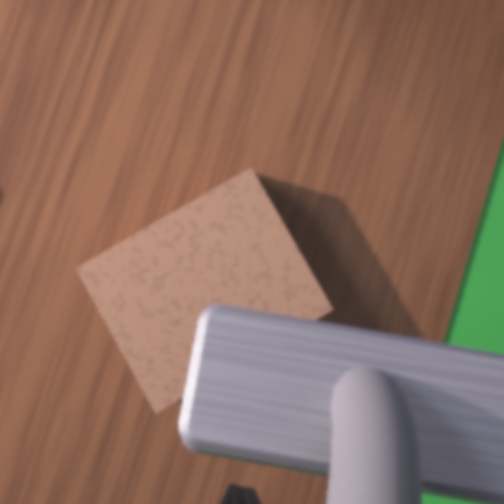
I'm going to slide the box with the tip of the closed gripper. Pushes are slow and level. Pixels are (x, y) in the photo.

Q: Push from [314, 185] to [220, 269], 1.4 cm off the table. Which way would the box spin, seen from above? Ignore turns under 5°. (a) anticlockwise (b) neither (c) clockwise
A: b
